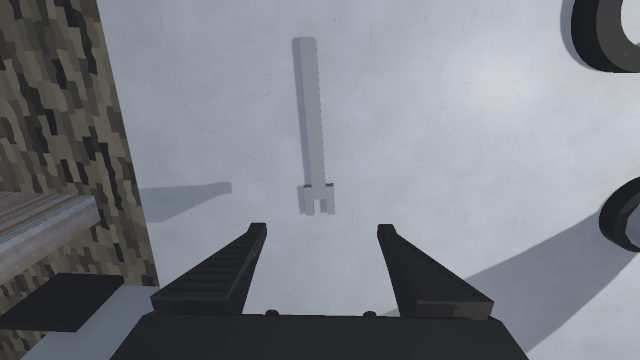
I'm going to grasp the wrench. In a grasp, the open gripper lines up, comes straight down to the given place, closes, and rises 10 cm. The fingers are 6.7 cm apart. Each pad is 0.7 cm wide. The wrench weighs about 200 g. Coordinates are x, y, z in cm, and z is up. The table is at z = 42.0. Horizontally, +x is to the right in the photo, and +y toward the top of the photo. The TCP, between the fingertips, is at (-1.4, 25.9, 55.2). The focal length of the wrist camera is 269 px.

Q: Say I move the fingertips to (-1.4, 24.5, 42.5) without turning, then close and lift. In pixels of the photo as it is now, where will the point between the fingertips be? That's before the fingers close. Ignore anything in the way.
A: (322, 177)

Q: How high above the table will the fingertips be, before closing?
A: 0.5 cm

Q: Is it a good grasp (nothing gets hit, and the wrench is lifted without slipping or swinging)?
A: Yes.
